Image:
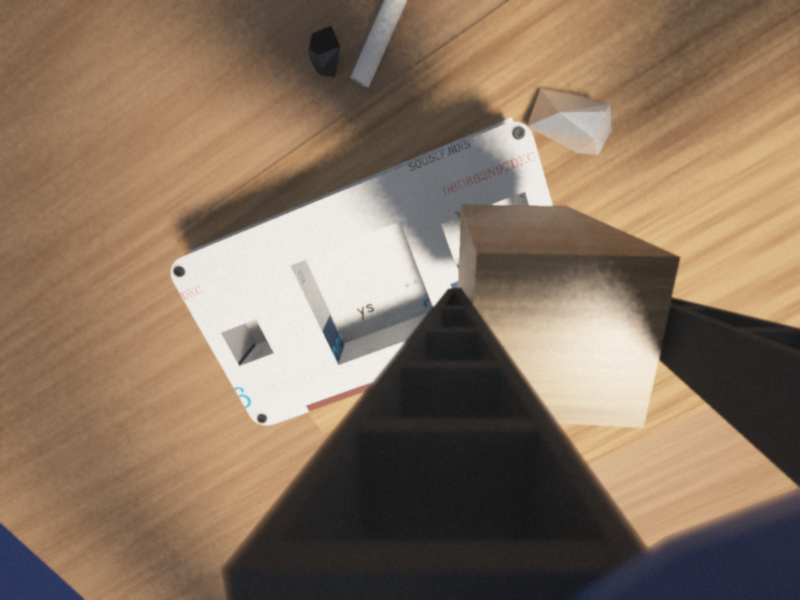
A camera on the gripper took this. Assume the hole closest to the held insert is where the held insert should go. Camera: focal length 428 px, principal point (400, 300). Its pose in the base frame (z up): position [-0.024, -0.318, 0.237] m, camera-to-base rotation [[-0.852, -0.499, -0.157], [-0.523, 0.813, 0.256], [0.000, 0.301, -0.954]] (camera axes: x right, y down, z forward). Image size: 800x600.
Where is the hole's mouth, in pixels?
(496, 248)
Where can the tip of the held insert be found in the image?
(508, 255)
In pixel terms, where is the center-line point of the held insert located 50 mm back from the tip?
(533, 295)
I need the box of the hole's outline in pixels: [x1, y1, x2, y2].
[441, 191, 549, 301]
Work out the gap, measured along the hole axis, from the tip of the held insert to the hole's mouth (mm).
28.7 mm
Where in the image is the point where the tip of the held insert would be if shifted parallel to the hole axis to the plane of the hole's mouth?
(493, 242)
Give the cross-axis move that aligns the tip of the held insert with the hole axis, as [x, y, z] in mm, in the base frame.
[-2.6, 1.6, 0.0]
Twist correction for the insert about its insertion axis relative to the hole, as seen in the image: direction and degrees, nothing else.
counterclockwise 21°
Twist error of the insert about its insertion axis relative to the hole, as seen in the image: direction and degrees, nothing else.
clockwise 21°
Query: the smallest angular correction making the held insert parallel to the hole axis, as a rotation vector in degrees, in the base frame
[4, -4, 0]
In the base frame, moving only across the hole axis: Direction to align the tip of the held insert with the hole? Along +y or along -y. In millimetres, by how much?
+y, 1.6 mm
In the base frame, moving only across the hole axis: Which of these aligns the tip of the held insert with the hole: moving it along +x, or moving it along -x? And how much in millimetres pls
-x, 2.6 mm
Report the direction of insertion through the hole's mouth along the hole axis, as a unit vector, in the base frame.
[0.00, 0.00, -1.00]
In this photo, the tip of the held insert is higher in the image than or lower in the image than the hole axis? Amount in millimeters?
Higher, 2.7 mm
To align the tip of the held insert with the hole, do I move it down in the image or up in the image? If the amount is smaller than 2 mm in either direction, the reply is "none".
Down
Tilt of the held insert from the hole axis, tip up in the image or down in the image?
Up
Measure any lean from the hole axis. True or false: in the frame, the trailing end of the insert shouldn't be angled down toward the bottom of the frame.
True
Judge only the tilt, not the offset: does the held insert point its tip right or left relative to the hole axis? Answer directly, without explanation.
Right
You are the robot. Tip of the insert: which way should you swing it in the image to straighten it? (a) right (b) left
b
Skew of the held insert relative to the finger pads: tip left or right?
Right
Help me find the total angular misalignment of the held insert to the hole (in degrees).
6°
